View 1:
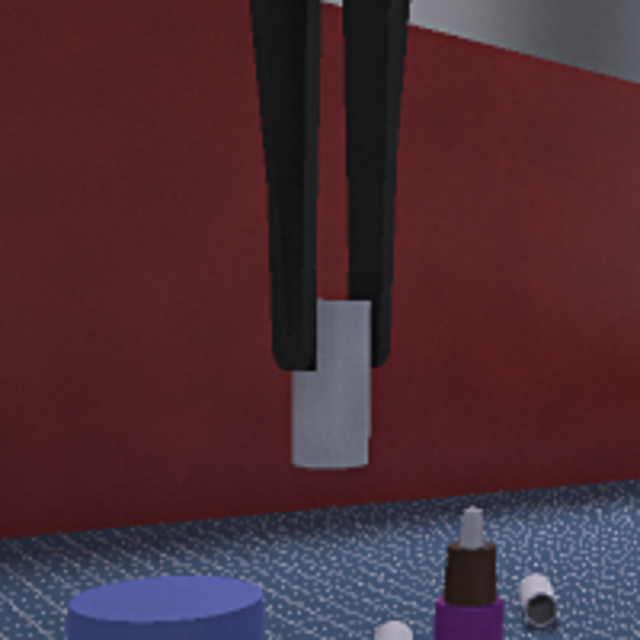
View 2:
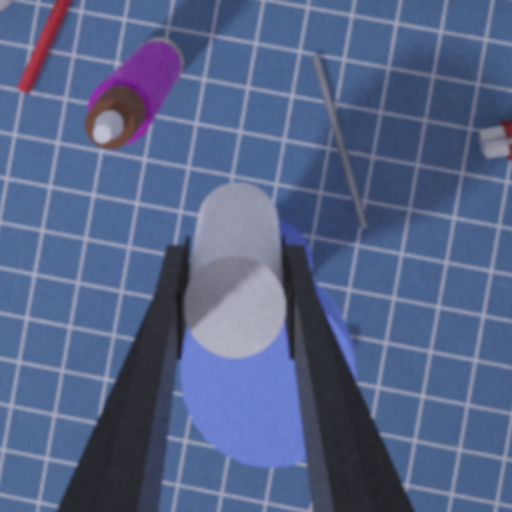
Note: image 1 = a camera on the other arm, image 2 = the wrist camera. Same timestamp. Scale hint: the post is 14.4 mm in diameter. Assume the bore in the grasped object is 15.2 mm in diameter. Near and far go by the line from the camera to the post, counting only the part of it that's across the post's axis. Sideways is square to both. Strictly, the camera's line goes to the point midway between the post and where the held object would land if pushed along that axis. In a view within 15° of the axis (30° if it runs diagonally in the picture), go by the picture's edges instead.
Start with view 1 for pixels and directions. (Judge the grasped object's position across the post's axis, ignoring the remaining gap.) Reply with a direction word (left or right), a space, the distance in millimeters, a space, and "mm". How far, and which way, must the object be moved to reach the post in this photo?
right 36 mm

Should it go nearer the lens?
No
